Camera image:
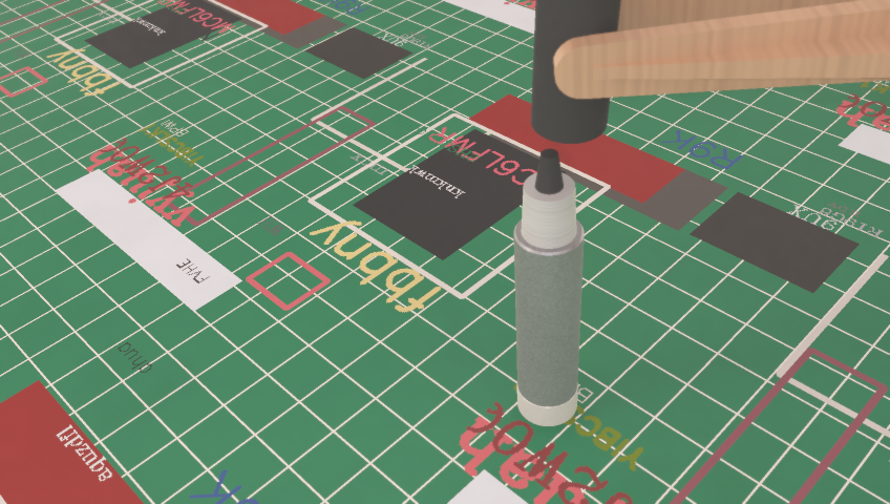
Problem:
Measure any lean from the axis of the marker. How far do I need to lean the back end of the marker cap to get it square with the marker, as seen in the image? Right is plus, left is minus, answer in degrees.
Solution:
-2.4°

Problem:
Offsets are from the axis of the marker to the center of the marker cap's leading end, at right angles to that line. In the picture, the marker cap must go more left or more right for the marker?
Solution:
More left

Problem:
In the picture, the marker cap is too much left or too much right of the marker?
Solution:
Too much right

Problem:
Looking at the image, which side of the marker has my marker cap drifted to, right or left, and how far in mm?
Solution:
Right, 4.7 mm
